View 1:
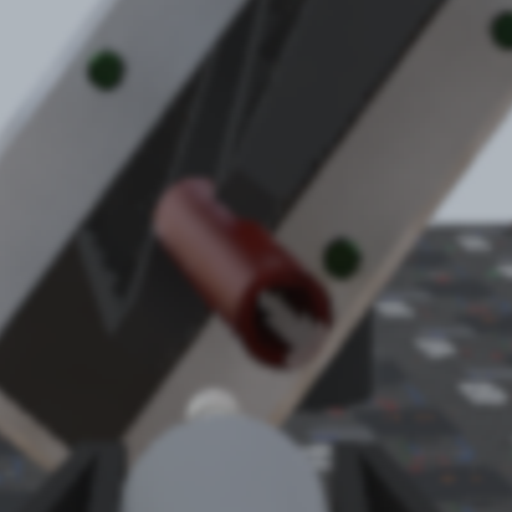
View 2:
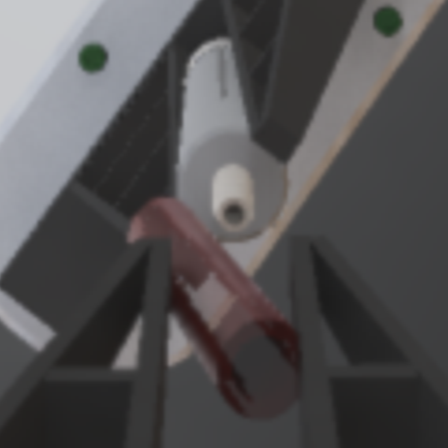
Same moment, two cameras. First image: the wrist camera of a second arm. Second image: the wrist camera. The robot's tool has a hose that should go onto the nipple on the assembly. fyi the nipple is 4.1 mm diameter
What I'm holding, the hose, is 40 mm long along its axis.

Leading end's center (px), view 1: x=285, y=318
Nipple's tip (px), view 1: x=213, y=414
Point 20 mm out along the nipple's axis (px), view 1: x=203, y=298
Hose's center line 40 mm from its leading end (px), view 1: x=196, y=220
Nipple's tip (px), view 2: x=234, y=214
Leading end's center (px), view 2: x=163, y=233
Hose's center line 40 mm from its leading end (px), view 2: x=262, y=368
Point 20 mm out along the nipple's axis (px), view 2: x=237, y=268
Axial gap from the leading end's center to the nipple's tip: 3.1 mm
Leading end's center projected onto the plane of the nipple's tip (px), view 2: x=164, y=226
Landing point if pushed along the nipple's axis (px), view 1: x=288, y=337
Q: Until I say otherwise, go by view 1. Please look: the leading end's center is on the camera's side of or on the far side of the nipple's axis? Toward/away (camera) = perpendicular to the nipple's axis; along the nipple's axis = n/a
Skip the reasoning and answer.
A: Camera's side
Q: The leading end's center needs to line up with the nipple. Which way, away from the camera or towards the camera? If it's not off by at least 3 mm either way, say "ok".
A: Away
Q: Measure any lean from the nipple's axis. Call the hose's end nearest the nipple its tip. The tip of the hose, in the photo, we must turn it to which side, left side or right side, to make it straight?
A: left
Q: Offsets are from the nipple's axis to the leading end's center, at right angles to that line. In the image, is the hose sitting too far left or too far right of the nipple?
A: Right
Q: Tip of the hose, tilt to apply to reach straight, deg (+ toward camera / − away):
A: -8.5°
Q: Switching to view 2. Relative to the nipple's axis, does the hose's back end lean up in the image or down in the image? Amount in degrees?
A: Down, 0.1°
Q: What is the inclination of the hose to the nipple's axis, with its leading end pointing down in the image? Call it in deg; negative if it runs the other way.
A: -0.1
